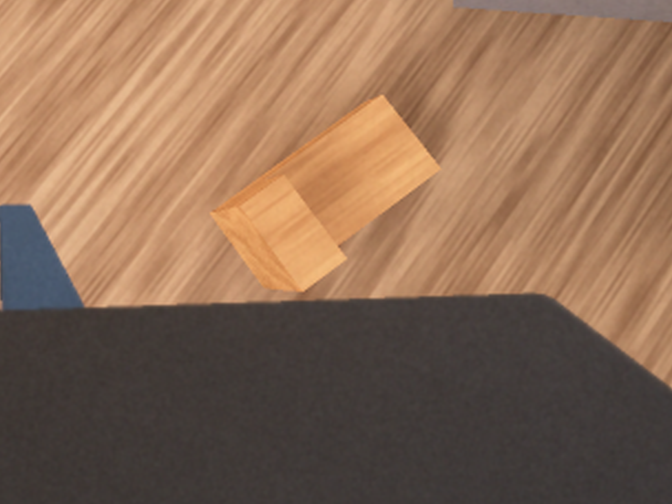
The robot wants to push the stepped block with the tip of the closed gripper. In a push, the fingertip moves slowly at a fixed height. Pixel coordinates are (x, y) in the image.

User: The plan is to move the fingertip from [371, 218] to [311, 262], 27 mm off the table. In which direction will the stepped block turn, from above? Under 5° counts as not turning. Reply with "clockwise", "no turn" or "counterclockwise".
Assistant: clockwise
